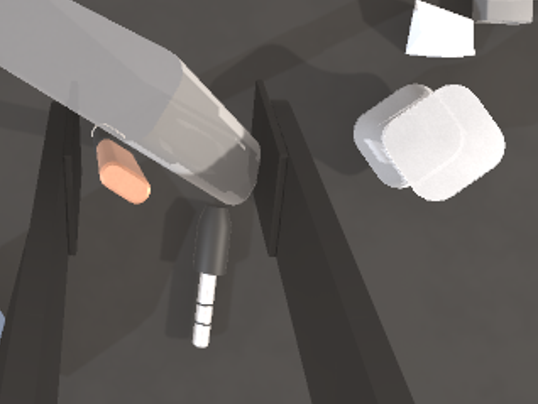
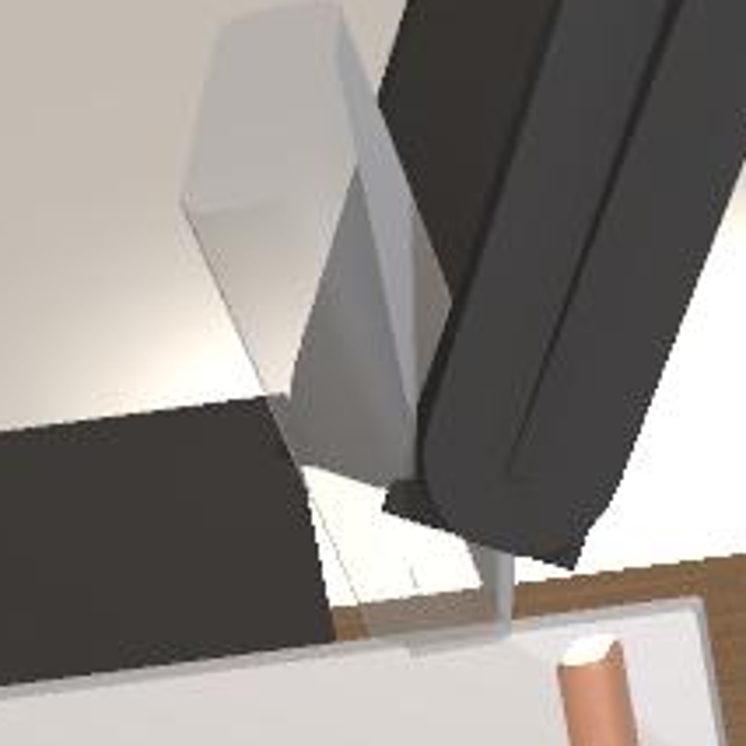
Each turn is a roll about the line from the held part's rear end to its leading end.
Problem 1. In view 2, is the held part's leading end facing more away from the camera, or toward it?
away
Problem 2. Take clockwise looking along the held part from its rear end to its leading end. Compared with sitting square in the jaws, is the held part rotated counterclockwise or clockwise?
clockwise
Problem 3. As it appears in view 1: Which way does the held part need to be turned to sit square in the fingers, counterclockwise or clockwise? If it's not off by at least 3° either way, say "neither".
counterclockwise
